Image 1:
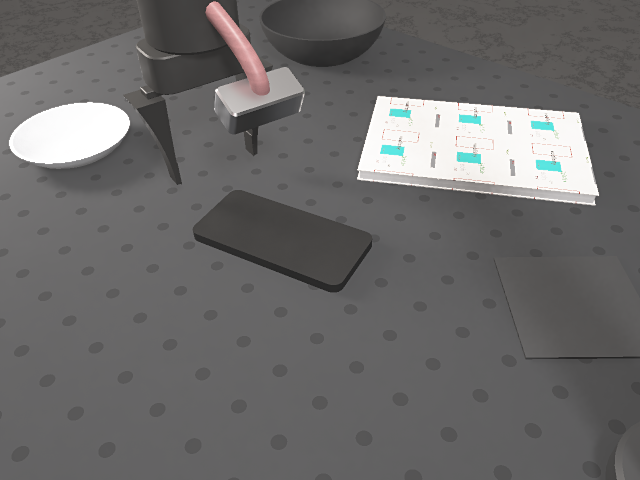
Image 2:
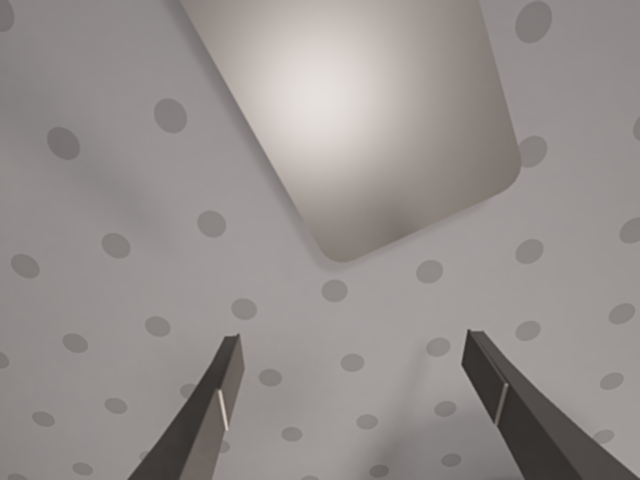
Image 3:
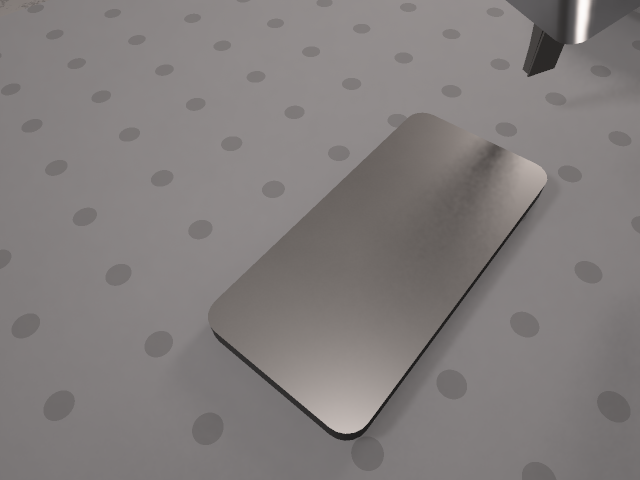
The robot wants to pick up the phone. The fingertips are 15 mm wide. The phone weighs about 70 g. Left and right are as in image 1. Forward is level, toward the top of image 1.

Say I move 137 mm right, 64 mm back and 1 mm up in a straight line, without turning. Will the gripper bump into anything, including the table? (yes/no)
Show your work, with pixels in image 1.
Path of the gripper's tip: (215, 166) to (364, 205)
Height above the table: 24 mm to 25 mm
Nothing is in the way.
Answer: no
